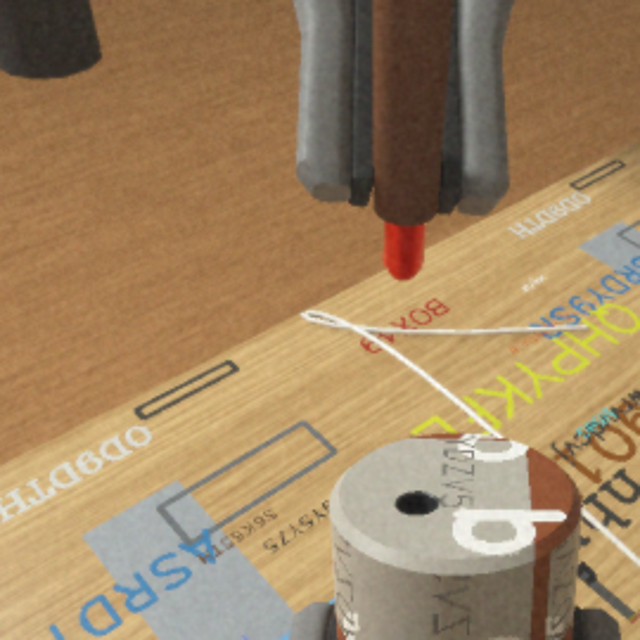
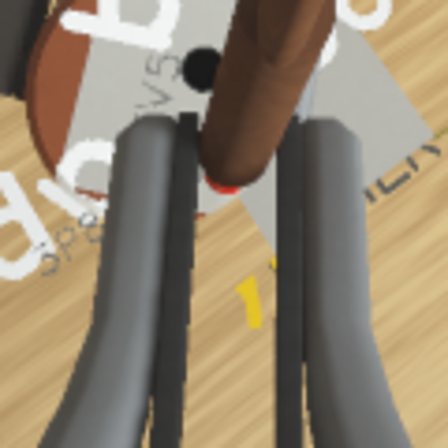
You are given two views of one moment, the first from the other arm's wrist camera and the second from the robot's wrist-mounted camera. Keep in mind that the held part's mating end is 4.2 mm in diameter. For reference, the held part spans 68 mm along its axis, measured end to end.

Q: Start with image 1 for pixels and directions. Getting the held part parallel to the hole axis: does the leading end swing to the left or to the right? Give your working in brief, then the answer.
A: Leading end at (403, 272)
20 mm back along its center line: (409, 99)
If it were straight, that would be at (399, 71)
The difference has a component of 9.9 px to the right
At about 11.01 px/mm, that's 9.9 / 11.01 = 0.9 mm
Its back end leans asin(0.9 / 20) = 3° that way, so its leading end points to the left
Final answer: right

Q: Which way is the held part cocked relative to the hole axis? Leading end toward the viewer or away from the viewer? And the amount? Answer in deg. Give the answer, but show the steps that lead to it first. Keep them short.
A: If it were straight, the held part would be seen about 73° from end-on
It's seen about 49° from end-on
Its back end leans 73 - 49 = 24° toward the viewer, so its leading end points away from the viewer
Final answer: away, 24°

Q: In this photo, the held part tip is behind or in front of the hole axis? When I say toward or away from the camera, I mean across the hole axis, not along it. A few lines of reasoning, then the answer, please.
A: Leading end at (403, 272), hole at (417, 503)
Gap along the axis ≈ 24.4 mm
Pushed straight in, it lands at (406, 474)
Its miss has a component of 28.7 px away from the viewer
Scale that way ≈ 4.75 px/mm
Offset = 28.7 / 4.75 = 6.0 mm
Final answer: behind

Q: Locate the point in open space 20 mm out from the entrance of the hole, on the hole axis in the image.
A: (415, 332)

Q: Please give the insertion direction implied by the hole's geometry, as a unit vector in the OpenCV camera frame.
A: [-0.02, 0.92, 0.39]

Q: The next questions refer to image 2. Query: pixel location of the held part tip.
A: (225, 174)

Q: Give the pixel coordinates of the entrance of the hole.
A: (203, 69)

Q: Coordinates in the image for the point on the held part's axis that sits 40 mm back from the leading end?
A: (281, 23)

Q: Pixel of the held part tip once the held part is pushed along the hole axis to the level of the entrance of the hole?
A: (205, 128)
